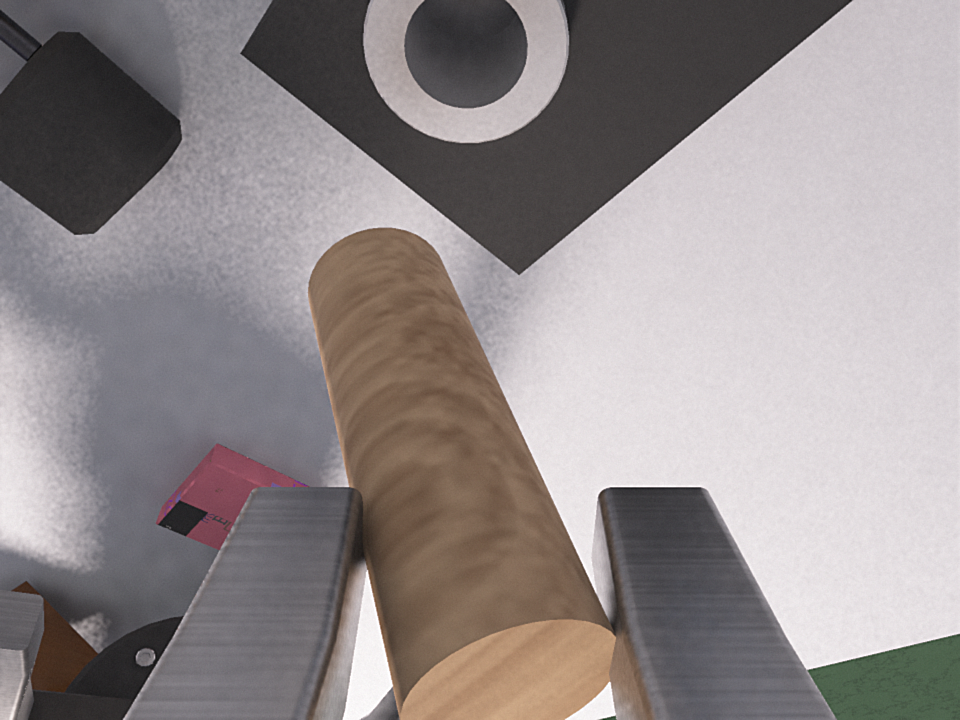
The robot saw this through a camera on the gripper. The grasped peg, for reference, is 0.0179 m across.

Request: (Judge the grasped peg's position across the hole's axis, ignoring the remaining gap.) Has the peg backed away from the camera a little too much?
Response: Yes

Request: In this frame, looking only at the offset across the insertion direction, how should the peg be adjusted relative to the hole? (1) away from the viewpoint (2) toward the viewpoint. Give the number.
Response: 2

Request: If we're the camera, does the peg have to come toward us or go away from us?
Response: toward us

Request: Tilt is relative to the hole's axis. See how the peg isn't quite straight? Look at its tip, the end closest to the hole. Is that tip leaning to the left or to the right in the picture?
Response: Left

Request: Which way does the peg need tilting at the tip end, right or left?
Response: Right

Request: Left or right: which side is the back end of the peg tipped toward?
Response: Right

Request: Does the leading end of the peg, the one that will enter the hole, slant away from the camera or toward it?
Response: away

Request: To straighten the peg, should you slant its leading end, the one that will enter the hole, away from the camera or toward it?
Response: toward

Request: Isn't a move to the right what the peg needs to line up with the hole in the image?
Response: Yes

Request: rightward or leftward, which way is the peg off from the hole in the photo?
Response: leftward

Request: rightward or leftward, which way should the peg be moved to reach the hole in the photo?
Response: rightward
